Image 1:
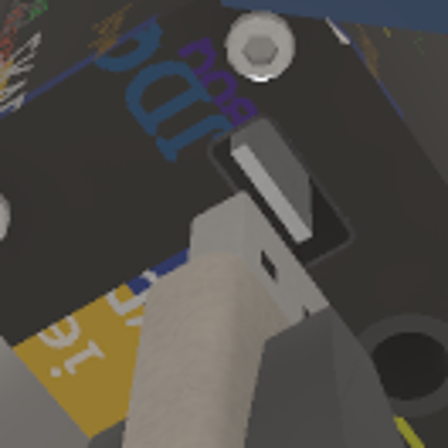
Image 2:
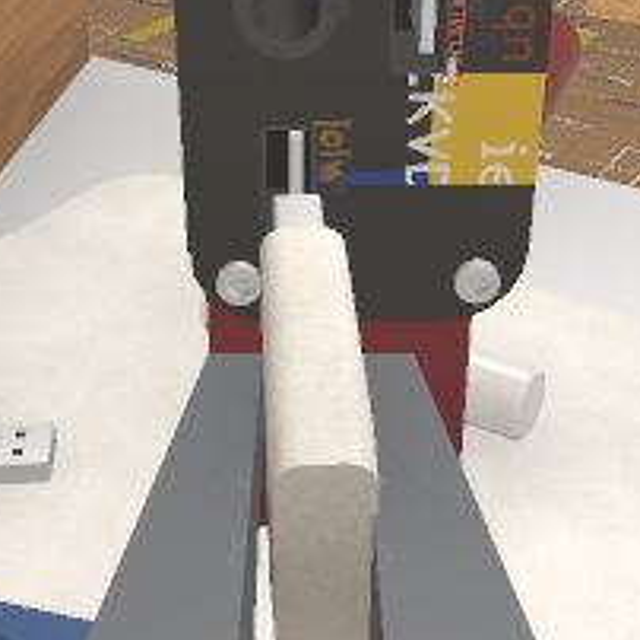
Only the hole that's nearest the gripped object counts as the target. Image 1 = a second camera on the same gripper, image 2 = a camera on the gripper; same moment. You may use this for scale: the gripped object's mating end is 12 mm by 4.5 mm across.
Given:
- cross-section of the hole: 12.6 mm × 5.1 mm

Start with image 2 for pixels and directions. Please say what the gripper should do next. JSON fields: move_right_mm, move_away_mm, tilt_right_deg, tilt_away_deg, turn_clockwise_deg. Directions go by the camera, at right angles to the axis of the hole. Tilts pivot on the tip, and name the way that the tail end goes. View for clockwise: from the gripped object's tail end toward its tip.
{"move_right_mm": -0.9, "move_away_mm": -1.2, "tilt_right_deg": -2, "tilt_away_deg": 0, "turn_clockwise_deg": 0}

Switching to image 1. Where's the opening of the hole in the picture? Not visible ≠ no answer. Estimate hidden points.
[282, 193]

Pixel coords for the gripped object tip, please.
[264, 265]

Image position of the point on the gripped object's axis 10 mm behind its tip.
[260, 345]

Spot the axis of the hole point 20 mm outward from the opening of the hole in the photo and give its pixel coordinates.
[286, 336]

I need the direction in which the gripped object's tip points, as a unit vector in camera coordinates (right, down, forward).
[0.05, -0.51, 0.86]

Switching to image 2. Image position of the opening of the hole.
[288, 185]

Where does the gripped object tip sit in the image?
[297, 249]

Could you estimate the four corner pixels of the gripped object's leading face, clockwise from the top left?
[273, 194], [320, 193], [319, 301], [274, 302]

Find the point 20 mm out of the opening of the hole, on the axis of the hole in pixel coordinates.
[287, 282]

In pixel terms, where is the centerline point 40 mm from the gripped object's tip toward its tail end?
[321, 529]

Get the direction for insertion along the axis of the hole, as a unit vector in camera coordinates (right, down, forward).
[-0.01, -0.49, 0.87]

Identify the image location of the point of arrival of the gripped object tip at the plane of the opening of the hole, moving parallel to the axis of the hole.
[296, 195]

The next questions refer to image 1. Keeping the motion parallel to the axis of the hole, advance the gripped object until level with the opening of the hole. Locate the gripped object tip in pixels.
[264, 188]

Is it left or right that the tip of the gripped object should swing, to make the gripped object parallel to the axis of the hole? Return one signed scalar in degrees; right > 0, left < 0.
-1.9

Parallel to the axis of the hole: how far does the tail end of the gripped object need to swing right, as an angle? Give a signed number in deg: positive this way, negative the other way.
+1.9

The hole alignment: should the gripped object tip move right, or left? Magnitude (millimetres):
right, 1.4 mm

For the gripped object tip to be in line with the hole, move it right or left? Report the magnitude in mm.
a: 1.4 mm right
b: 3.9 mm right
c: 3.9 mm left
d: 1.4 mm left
a
